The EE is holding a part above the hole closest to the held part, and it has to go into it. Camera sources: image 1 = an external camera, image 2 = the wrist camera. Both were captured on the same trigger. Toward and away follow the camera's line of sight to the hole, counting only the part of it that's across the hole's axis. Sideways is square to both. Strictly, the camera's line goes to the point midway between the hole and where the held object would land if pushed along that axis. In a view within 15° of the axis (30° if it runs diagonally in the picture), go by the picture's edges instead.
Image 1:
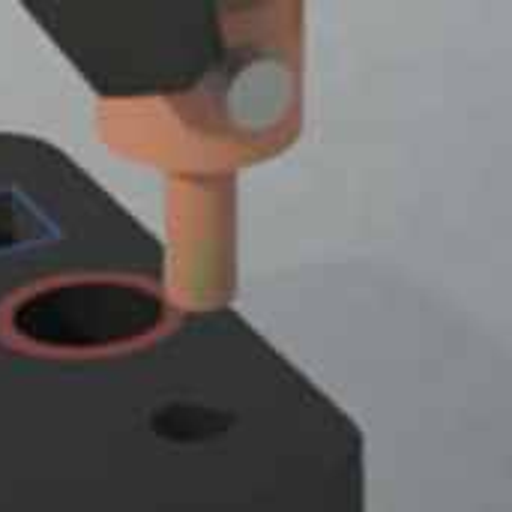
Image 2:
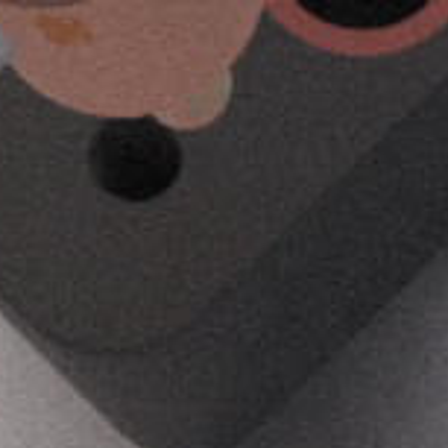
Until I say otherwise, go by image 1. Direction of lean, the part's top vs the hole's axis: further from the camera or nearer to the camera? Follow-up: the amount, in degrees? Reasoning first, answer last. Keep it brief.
If it were straight, the part would be seen about 65° from end-on
It's seen about 60° from end-on
Its top leans 65 - 60 = 5° nearer to the camera, so its bottom points further from the camera
So: 5° nearer
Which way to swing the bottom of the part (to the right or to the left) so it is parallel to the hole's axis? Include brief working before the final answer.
Bottom at (202, 293)
10 mm back along its center line: (200, 179)
If it were straight, that would be at (195, 174)
The difference has a component of 5.1 px to the right
At about 12.91 px/mm, that's 5.1 / 12.91 = 0.4 mm
Its top leans asin(0.4 / 10) = 2° that way, so its bottom points to the left
So: Right
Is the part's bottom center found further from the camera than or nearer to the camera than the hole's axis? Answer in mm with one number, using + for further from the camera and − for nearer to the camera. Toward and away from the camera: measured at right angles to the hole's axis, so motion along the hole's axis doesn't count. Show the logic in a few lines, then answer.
Image 1: bottom at (202, 293), hole at (192, 420)
Image 2: bottom at (187, 86), hole at (137, 155)
Let g be the gap along the axis, d the offset away from image 1's camera, and s the offset to the right in image 1
s ≈ 1.4 mm
In image 1 it looks 10.0 mm out along the axis: 0.89 g + 0.45 d = 10.0
In image 2 it looks 4.8 mm across the axis (right is positive): 1.0 d - 0.03 s = 4.8
Solving: g = 8.8 mm, d = 4.8 mm
So: +4.8
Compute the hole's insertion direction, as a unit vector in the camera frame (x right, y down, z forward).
[0.04, 0.82, 0.57]
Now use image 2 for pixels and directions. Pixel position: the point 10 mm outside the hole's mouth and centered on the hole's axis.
(105, 85)
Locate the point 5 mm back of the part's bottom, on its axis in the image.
(168, 52)
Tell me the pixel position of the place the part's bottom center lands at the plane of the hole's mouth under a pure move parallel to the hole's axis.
(208, 147)
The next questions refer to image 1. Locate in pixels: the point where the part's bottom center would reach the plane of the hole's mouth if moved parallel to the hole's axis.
(207, 392)
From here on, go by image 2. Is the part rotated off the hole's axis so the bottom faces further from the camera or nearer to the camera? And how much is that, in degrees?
2° further
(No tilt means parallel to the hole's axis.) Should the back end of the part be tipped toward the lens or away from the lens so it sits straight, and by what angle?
Away from the lens, 2°
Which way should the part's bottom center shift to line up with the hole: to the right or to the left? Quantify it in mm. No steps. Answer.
4.9 mm left
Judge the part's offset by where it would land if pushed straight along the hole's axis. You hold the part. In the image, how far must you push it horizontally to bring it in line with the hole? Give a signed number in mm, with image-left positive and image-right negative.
+4.9 mm
